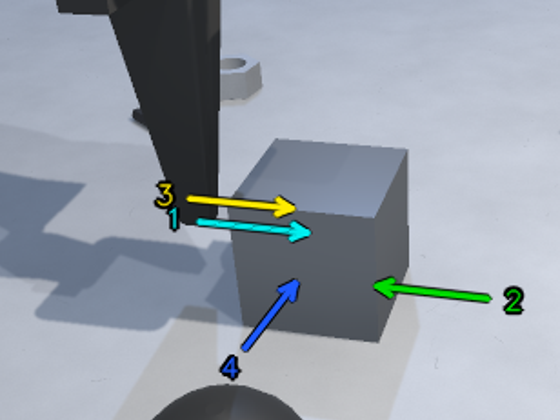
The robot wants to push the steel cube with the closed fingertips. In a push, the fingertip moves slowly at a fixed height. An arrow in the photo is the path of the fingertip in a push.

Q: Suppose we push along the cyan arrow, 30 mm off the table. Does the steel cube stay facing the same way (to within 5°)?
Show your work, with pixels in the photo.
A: The push goes from [199, 221] to [306, 232].
In the photo, it goes mostly right.
The center of mass is at [325, 237].
The push's line passes through the center of mass.
Pushing right, through the center of mass, slides it with almost no turn.
Answer: Yes.
